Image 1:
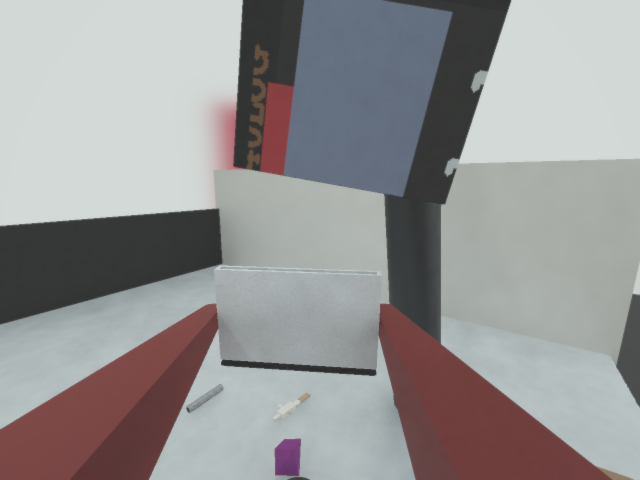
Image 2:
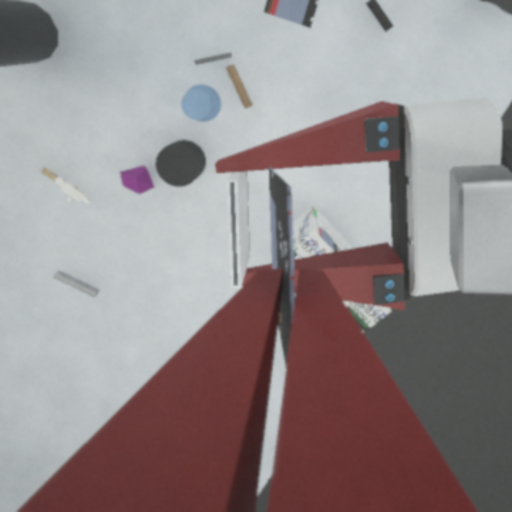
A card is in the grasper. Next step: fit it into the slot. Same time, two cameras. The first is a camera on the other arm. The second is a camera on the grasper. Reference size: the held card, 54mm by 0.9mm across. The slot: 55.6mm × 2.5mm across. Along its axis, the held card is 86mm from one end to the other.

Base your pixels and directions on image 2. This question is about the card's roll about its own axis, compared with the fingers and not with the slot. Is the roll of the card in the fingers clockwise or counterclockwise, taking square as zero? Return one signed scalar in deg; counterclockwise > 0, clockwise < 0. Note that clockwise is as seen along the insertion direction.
+1

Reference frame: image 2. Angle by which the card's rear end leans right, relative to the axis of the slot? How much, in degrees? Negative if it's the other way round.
+4

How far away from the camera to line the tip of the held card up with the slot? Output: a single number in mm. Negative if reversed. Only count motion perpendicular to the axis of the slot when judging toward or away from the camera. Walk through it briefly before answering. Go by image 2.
Image 2: leading end at (271, 230), slot at (234, 235)
Image 1: leading end at (338, 185), slot at (296, 270)
Let g be the gap along the axis, d the offset away from image 2's camera, and s the offset to the right in image 2
s ≈ 15.7 mm
In image 2 it looks -7.9 mm out along the axis: 0.4 g + 0.91 d - 0.08 s = -7.9
In image 1 it looks 21.1 mm out along the axis: 0.95 g + 0.15 d - 0.27 s = 21.1
Solving: g = 29.9 mm, d = -20.4 mm
=> +20.4

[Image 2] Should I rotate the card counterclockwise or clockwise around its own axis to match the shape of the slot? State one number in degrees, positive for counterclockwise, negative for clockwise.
-1

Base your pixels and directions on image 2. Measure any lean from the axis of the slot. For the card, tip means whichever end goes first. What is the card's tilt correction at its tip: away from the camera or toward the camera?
The tip needs 12° toward the camera.

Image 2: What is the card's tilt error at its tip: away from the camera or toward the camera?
The tip is off by 12° away from the camera.
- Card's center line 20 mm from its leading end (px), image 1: (354, 98)
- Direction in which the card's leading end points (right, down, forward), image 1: [-0.16, 0.92, 0.35]
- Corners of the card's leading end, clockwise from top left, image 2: (268, 170), (270, 170), (274, 288), (272, 289)
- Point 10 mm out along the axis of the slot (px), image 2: (230, 243)
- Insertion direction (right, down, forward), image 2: [-0.02, -0.23, 0.97]
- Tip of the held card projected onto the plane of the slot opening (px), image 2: (276, 208)
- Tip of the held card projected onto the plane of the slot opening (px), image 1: (336, 296)

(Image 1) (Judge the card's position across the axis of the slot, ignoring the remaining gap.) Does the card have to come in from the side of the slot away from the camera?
No

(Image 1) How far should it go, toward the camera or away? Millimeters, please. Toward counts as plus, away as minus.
-22.8 mm
